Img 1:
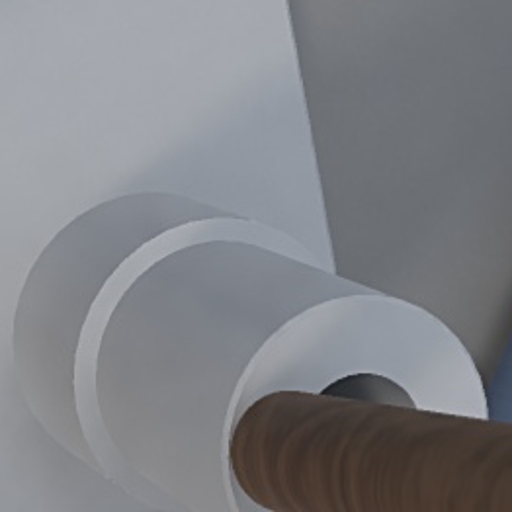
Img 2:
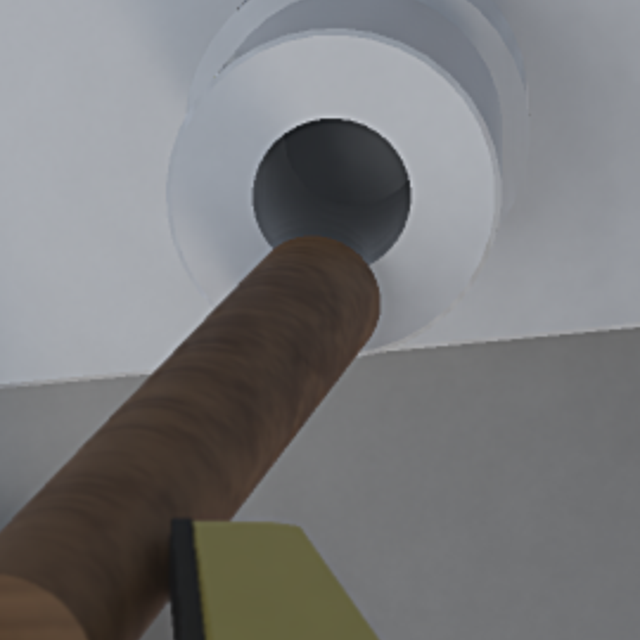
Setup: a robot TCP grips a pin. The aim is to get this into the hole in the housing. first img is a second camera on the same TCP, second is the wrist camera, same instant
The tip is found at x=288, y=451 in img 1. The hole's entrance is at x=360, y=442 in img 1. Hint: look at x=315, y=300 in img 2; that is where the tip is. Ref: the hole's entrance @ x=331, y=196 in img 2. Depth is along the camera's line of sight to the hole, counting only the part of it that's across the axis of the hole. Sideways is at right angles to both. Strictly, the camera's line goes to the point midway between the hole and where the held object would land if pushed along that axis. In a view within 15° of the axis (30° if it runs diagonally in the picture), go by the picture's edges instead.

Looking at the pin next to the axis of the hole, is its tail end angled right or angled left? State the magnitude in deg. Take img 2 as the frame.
10 degrees left
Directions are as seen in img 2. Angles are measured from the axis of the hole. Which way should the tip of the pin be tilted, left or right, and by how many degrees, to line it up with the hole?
Left, 10 degrees
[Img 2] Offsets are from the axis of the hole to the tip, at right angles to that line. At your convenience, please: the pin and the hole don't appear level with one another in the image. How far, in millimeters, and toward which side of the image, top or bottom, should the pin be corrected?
Toward the top, 7 mm
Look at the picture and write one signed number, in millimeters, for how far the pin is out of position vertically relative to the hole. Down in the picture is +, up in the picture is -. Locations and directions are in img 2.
+7 mm
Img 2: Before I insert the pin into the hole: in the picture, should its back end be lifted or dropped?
Lifted
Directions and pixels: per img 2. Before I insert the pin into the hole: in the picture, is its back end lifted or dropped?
Dropped
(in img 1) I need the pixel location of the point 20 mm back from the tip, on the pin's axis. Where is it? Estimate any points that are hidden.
x=378, y=472
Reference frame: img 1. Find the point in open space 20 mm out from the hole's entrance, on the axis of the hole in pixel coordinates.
x=483, y=507
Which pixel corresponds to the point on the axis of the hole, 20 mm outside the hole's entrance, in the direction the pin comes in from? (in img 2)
x=311, y=249
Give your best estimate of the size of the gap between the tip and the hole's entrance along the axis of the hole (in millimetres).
2
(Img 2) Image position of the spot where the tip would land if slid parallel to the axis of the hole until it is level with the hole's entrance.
x=317, y=294
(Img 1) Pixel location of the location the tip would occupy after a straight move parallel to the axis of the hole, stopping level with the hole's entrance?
x=278, y=445
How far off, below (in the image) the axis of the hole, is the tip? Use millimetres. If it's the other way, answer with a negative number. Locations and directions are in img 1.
3
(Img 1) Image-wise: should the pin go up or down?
Up
